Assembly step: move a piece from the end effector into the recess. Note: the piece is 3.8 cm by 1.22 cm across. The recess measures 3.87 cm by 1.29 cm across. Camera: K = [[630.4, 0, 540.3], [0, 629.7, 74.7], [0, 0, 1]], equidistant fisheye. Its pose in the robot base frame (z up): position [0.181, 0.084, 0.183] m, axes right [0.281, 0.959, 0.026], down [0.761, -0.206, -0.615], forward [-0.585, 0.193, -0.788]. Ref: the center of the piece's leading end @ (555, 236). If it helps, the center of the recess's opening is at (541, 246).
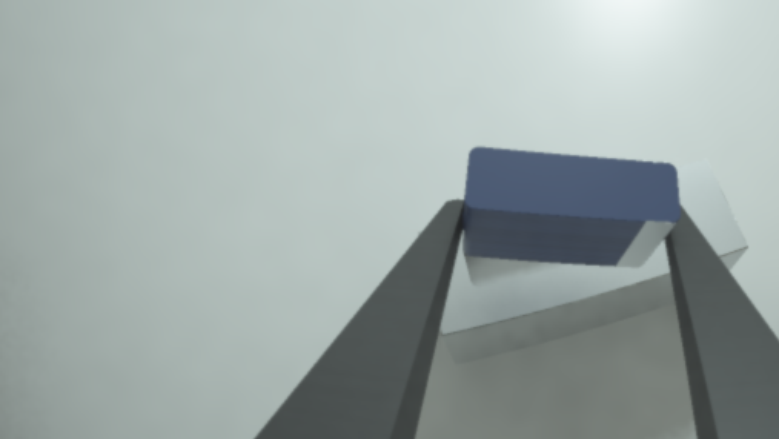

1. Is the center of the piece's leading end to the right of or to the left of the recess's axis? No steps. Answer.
Right

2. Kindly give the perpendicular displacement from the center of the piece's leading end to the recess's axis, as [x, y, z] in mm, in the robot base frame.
[-8.8, 0.3, 0.0]

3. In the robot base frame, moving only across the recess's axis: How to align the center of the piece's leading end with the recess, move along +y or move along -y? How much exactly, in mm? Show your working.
Move right ≈ -3.0 mm, along [0.37, 0.93, 0.00]
Move to the far side ≈ 8.3 mm, along [-0.93, 0.37, 0.00]
y: -3.0 × 0.93 + 8.3 × 0.37 = 0.3 mm
So: 0.3 mm +y

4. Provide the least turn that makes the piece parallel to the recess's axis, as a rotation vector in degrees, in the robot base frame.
[5, -3, 0]

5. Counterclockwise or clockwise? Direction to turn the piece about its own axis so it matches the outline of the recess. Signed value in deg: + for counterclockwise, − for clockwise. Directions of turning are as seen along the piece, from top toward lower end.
18

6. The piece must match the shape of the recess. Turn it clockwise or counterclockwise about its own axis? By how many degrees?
18° counterclockwise

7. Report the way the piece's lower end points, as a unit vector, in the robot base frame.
[-0.06, -0.08, -1.00]

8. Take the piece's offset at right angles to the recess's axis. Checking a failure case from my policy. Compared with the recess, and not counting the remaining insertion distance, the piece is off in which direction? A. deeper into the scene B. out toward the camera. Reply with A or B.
B

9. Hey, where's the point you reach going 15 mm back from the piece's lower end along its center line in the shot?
(567, 206)

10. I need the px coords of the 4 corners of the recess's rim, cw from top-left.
(460, 242), (605, 206), (622, 249), (472, 288)

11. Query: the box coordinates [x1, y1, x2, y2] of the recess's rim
[460, 206, 622, 288]

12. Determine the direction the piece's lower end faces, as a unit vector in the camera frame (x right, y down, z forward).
[-0.12, 0.59, 0.80]

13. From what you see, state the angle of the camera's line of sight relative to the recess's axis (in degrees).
22

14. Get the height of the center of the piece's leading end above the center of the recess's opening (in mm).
26.8

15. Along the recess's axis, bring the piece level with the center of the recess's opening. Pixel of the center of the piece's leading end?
(550, 278)

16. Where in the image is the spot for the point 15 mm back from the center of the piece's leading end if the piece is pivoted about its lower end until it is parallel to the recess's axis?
(559, 204)
